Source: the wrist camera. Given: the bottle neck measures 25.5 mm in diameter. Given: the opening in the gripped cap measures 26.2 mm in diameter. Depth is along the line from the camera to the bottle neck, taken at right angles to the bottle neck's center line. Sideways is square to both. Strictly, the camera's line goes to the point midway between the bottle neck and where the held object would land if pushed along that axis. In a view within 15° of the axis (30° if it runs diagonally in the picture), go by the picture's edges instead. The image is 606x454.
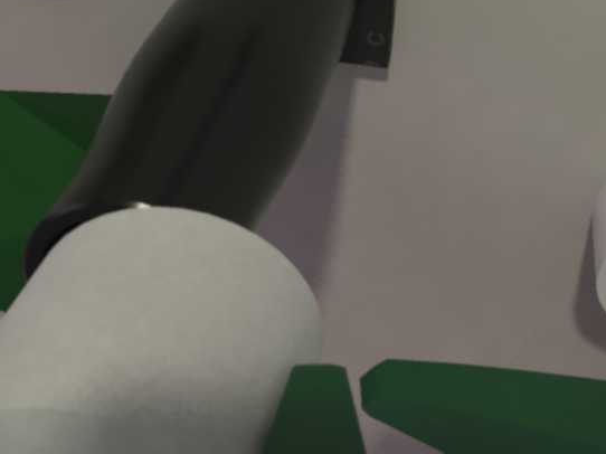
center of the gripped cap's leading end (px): (180, 322)
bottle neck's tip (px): (123, 282)
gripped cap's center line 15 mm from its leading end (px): (127, 432)
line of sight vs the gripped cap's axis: 45°
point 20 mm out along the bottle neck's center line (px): (58, 399)
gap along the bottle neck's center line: 21.0 mm
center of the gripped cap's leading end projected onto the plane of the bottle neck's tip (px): (233, 205)
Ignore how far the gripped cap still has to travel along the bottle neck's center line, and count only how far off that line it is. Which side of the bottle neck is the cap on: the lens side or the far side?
the lens side
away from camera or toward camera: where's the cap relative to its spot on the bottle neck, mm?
toward camera, 18.0 mm
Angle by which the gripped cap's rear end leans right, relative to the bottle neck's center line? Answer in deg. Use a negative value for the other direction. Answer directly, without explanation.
-1
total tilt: 1°
